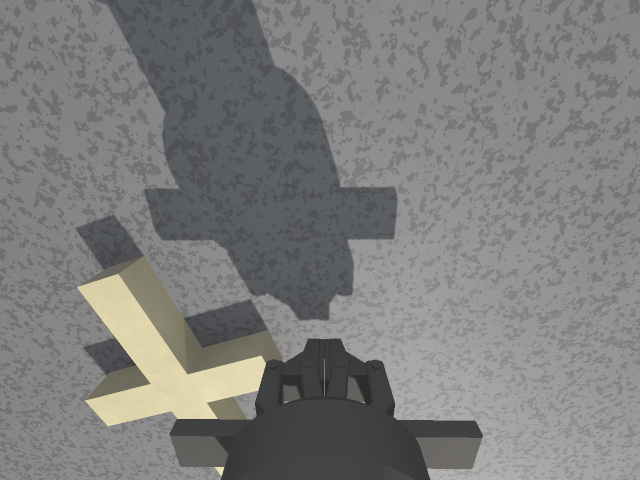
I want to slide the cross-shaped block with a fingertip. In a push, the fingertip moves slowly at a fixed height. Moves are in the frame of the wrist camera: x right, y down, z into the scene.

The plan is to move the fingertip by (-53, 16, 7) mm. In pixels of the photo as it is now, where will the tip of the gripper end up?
(227, 374)

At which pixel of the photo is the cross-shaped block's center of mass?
(187, 378)

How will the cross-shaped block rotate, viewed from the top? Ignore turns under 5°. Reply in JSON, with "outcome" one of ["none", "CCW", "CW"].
{"outcome": "none"}
